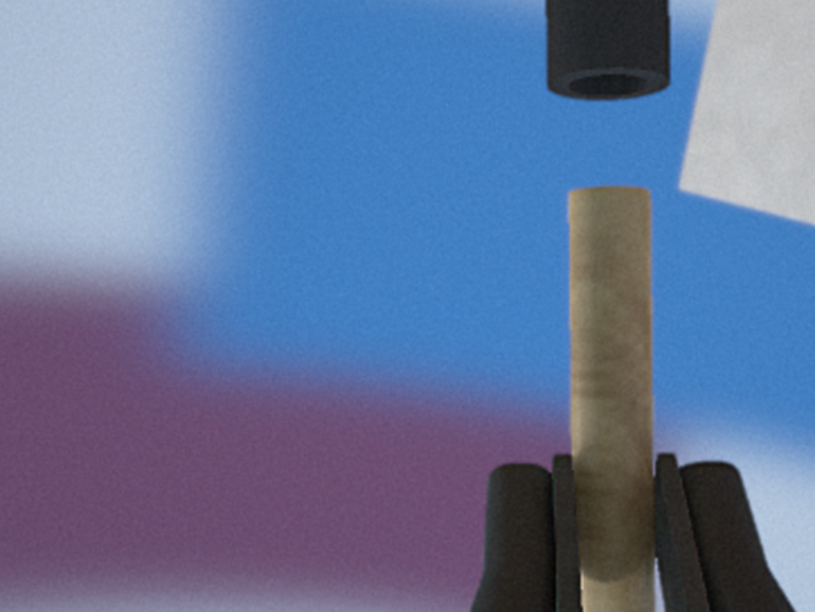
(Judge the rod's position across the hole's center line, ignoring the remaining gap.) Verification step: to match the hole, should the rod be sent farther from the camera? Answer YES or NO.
YES
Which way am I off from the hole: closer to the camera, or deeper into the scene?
Closer to the camera.
